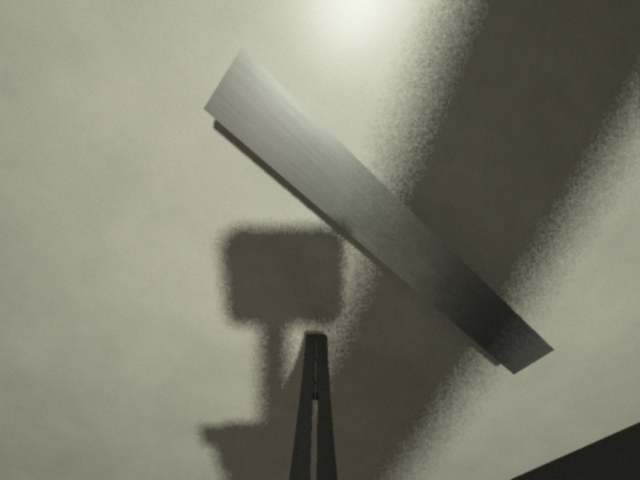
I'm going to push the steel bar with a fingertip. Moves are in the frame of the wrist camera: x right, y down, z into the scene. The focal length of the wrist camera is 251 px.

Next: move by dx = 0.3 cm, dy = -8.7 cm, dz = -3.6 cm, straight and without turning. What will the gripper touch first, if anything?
The steel bar

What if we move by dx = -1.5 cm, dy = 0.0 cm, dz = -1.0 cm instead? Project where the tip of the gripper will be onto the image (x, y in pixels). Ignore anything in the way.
(286, 345)

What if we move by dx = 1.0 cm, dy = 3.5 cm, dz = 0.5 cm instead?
(335, 395)

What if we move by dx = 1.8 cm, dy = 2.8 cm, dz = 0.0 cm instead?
(349, 388)

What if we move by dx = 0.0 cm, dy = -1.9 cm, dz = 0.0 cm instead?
(316, 302)
